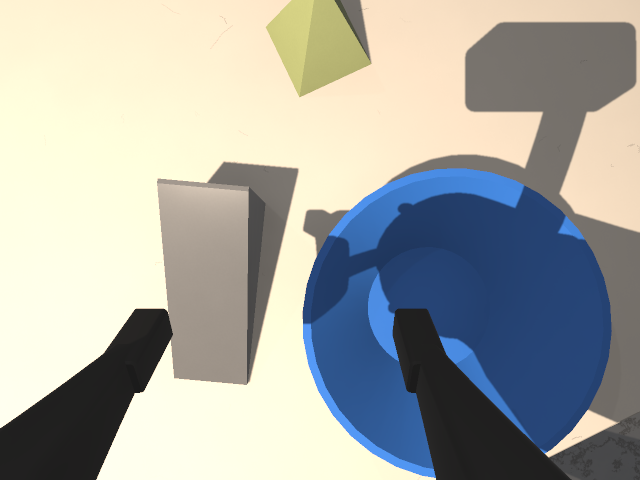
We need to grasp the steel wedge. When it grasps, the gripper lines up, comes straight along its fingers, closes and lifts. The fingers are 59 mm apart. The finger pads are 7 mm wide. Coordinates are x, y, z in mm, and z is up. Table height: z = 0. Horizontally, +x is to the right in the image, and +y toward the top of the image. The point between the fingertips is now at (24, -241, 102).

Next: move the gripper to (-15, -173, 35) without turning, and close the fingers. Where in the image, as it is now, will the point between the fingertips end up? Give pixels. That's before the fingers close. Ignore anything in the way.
(213, 145)

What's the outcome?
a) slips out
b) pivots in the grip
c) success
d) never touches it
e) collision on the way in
d
